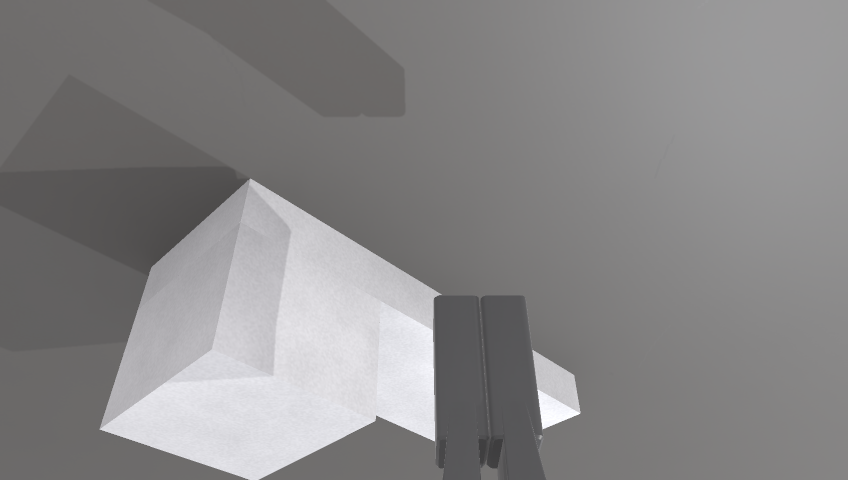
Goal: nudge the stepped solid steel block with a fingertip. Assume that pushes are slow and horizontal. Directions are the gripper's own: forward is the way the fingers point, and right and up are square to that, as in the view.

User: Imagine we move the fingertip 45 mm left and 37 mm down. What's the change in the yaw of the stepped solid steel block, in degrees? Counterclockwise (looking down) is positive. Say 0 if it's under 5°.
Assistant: 22

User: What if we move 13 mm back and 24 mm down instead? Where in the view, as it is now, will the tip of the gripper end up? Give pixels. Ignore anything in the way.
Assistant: (474, 428)
